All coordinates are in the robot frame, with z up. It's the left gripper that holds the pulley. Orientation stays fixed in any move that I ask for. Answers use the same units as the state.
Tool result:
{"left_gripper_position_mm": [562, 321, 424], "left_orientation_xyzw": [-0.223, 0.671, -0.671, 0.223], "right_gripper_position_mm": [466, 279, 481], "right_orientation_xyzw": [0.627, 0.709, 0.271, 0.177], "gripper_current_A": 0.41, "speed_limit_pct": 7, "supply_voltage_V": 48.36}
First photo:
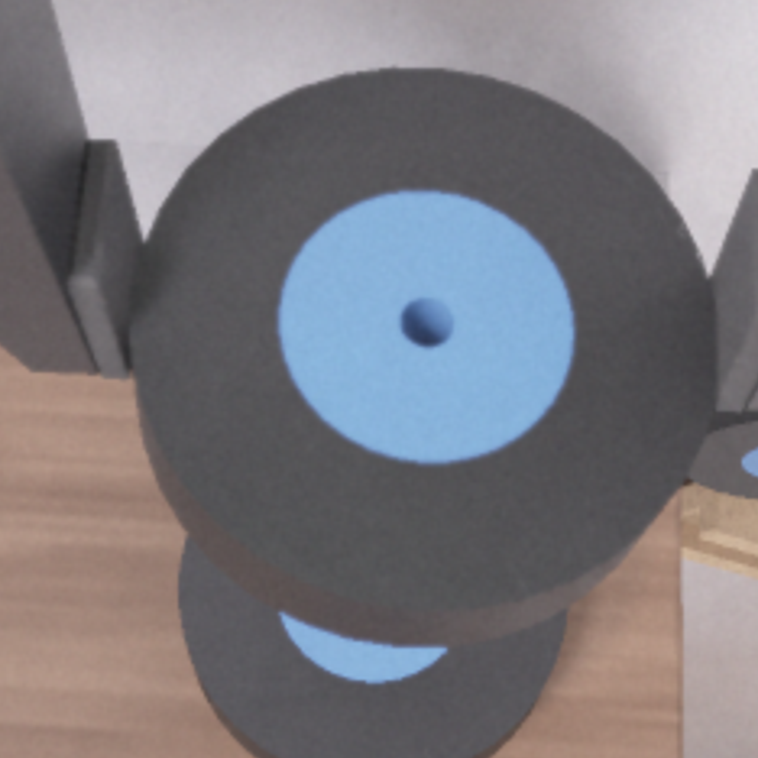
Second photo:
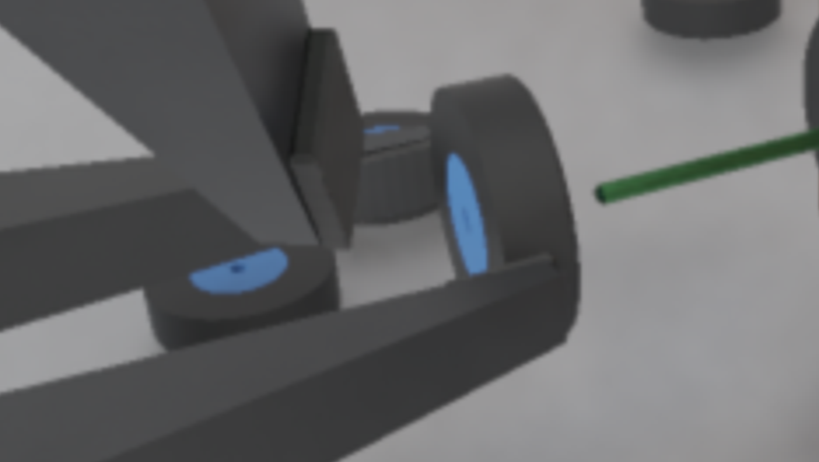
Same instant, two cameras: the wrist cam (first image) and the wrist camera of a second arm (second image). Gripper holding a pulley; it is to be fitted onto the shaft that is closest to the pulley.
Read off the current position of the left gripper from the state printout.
[562, 321, 424]
